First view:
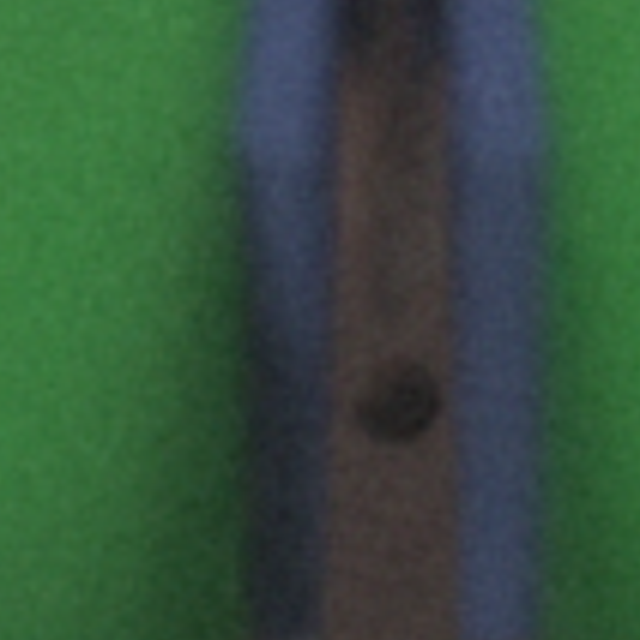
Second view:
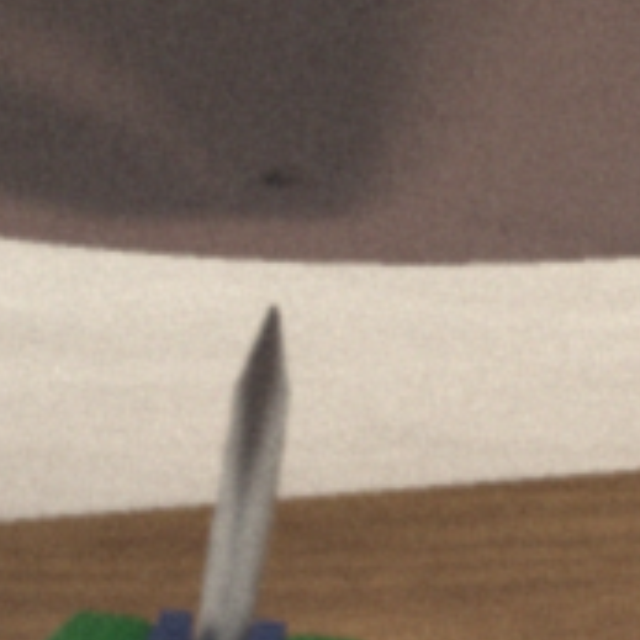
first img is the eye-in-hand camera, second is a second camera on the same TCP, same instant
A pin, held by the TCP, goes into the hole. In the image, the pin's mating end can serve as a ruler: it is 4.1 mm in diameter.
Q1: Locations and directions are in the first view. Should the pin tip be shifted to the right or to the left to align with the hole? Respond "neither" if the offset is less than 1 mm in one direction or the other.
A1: neither
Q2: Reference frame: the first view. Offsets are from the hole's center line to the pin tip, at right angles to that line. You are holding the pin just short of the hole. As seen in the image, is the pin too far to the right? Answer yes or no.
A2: Yes
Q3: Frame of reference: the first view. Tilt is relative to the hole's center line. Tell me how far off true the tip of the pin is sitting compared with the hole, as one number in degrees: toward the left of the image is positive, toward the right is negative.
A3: 6°
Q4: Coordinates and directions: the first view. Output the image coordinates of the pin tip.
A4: (392, 318)
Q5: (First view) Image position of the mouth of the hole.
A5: (398, 401)
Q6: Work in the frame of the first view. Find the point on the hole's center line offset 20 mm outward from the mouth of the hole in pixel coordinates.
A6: (347, 211)
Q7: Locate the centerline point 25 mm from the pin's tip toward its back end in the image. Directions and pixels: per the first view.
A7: (392, 43)
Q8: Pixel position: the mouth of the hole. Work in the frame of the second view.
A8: (288, 179)
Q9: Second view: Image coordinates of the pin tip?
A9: (274, 305)
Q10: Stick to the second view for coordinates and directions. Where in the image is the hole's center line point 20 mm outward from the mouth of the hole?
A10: (280, 459)
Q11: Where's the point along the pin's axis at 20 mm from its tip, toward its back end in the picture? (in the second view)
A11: (233, 592)
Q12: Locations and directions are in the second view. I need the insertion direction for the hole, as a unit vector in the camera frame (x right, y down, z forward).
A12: [-0.01, -0.97, 0.24]
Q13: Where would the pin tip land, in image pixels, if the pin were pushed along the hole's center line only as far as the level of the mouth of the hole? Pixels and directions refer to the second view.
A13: (278, 179)
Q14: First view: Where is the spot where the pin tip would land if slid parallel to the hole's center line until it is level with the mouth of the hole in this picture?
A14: (413, 400)
